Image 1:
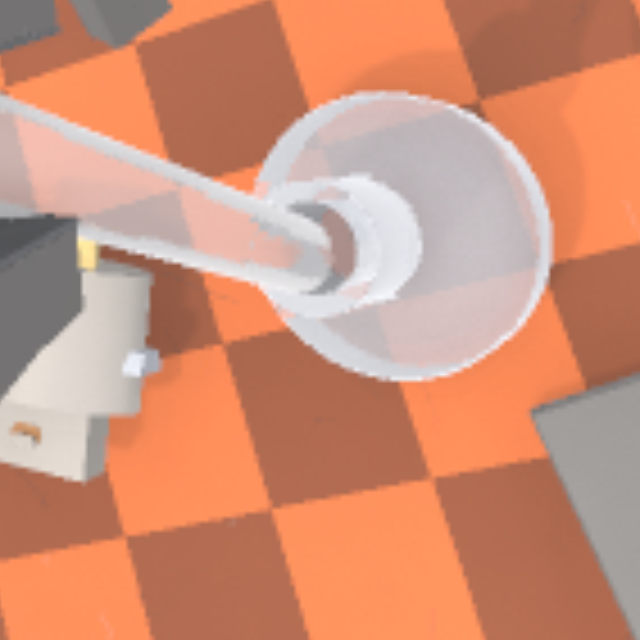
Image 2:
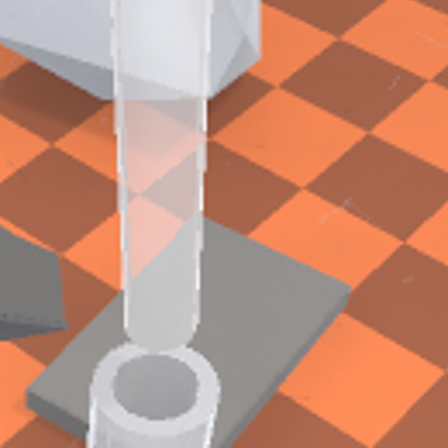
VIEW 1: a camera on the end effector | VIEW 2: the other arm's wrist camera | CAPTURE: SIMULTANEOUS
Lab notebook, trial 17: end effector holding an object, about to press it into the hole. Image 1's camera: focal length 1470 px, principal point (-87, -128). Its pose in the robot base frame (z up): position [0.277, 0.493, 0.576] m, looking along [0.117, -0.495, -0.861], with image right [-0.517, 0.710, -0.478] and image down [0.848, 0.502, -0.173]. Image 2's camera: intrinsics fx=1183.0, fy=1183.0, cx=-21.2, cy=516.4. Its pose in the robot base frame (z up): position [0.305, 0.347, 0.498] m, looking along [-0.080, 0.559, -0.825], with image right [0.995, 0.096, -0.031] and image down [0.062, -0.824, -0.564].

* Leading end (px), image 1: (295, 254)
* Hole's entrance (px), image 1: (310, 248)
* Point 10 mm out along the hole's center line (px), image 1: (292, 252)
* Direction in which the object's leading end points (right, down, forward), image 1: [0.51, 0.31, 0.80]
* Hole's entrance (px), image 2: (155, 386)
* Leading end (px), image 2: (160, 322)
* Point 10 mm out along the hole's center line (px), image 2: (162, 338)
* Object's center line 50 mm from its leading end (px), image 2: (160, 9)
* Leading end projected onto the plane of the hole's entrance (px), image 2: (152, 381)
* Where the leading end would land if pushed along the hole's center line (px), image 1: (317, 249)

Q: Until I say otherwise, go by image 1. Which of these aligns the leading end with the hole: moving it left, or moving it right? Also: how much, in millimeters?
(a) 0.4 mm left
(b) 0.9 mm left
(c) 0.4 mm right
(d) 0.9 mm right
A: b

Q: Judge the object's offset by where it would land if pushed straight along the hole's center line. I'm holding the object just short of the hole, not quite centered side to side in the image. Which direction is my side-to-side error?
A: Rightward.

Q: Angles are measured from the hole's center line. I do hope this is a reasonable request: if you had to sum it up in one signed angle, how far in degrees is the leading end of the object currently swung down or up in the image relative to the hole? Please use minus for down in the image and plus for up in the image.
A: -8°

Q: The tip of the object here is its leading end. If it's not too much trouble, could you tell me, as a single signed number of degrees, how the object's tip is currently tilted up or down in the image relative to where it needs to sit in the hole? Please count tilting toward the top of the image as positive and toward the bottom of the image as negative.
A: -8°

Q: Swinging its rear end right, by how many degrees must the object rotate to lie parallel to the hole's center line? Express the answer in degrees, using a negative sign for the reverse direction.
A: 2

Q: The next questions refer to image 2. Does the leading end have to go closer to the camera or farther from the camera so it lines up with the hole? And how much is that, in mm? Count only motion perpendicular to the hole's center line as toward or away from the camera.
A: Closer, 0.8 mm
